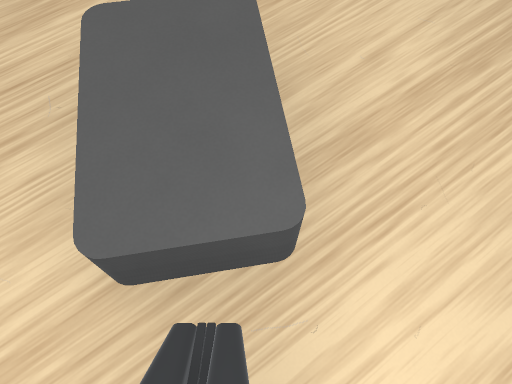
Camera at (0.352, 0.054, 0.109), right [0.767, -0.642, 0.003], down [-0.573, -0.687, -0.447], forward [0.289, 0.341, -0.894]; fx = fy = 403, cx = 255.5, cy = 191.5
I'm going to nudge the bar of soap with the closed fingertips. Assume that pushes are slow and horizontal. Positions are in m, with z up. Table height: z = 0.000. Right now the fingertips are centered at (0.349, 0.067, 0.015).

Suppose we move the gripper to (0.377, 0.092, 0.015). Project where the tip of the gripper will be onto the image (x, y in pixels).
(236, 199)

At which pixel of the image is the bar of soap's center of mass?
(186, 126)

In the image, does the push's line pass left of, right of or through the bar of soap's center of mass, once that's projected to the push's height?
Right of it

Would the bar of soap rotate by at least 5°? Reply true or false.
true

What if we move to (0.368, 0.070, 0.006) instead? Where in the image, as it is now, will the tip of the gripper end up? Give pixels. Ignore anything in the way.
(263, 293)
